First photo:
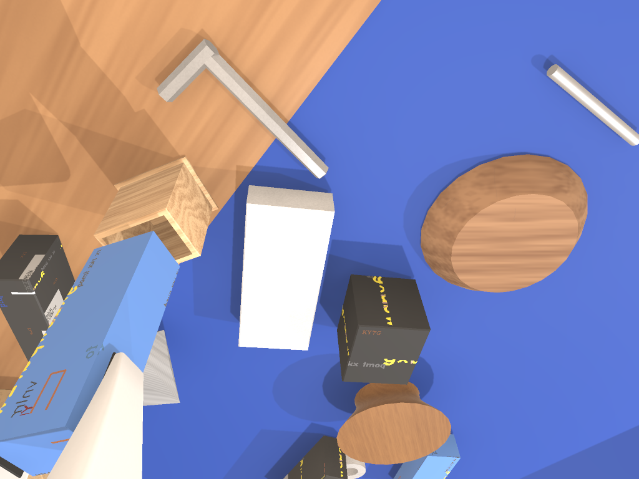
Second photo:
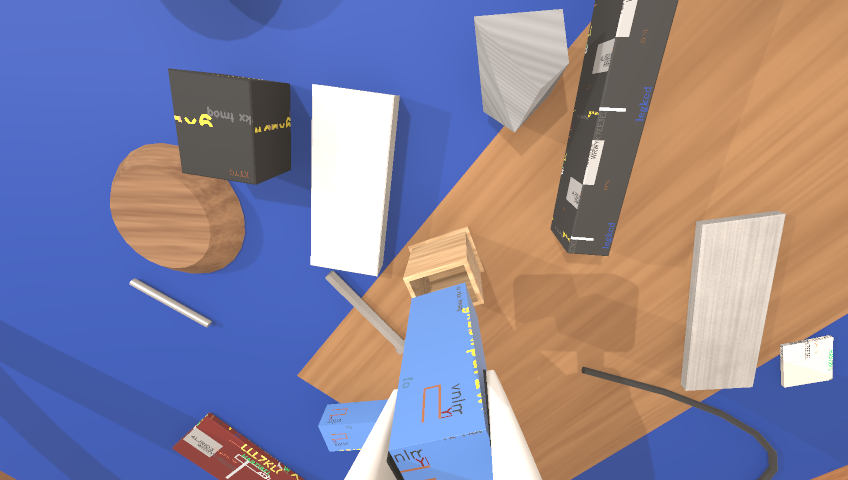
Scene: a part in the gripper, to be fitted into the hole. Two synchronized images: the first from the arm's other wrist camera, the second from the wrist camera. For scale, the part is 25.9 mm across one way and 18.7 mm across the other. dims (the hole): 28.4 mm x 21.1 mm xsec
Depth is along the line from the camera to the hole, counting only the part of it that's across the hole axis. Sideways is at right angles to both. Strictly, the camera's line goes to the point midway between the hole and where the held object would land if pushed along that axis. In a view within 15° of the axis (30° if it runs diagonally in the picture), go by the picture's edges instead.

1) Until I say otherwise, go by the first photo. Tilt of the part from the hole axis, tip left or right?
Right
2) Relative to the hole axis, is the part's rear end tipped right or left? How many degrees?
2° left
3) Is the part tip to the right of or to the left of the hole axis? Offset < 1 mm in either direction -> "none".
Left
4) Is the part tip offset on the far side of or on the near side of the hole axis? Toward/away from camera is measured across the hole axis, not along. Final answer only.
Near side
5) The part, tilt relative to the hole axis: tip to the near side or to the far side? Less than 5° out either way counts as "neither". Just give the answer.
neither
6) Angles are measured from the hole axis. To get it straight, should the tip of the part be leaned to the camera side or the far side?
Lean it 3° to the far side.
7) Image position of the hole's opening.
[148, 246]
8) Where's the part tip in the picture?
[137, 257]
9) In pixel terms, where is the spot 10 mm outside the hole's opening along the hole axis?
[141, 262]
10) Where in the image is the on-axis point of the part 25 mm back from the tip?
[115, 305]
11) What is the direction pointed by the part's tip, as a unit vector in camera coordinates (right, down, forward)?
[0.00, -0.63, 0.77]
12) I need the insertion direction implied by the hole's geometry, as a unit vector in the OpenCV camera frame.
[-0.05, -0.61, 0.79]
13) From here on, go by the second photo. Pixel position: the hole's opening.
[443, 291]
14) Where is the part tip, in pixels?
[444, 307]
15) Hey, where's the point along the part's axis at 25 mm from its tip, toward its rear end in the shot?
[445, 340]
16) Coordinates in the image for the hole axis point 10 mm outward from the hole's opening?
[442, 302]
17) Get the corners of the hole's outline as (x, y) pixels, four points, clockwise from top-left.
[408, 281], [463, 264], [478, 301], [424, 316]
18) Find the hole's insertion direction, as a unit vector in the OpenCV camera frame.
[0.11, -0.38, 0.92]
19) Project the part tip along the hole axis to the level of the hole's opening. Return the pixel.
[445, 295]
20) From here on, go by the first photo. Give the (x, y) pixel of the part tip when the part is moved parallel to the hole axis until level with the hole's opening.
[144, 241]
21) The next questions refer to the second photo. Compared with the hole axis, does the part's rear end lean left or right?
Right
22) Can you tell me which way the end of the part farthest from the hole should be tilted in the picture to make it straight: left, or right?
Left
